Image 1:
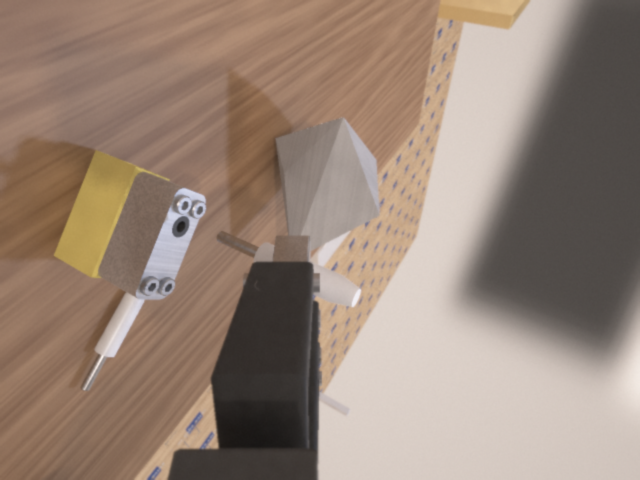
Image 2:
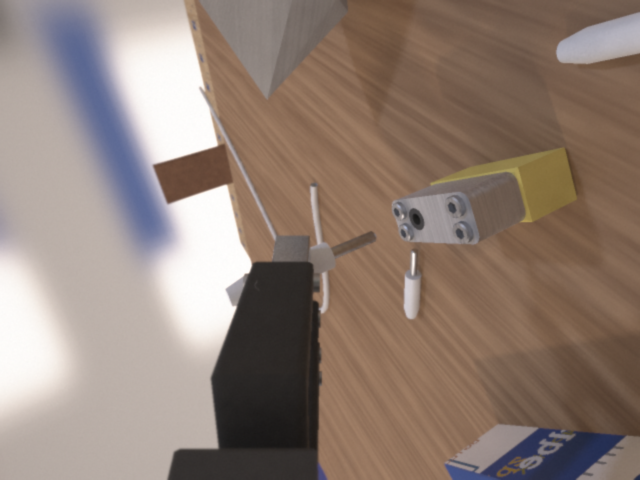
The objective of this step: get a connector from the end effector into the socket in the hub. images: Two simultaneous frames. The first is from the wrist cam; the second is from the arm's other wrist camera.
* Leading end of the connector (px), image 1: (219, 235)
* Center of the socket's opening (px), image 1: (181, 226)
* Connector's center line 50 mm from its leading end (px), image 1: (349, 294)
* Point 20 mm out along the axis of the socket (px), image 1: (224, 247)
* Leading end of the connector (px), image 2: (374, 235)
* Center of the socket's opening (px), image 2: (416, 219)
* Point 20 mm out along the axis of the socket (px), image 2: (369, 239)
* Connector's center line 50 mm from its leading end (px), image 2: (236, 294)
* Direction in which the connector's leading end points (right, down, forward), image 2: [0.87, -0.36, 0.34]
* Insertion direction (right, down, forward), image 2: [0.87, -0.36, 0.34]
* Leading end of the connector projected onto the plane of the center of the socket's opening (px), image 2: (412, 219)
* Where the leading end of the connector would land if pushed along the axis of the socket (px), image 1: (183, 219)
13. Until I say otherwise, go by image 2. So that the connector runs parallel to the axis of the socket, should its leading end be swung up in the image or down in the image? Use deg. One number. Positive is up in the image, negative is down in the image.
0.4
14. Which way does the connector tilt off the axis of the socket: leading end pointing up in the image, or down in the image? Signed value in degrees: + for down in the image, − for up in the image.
0.4
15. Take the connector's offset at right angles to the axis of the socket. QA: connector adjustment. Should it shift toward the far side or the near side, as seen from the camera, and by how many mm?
Near side, 3 mm
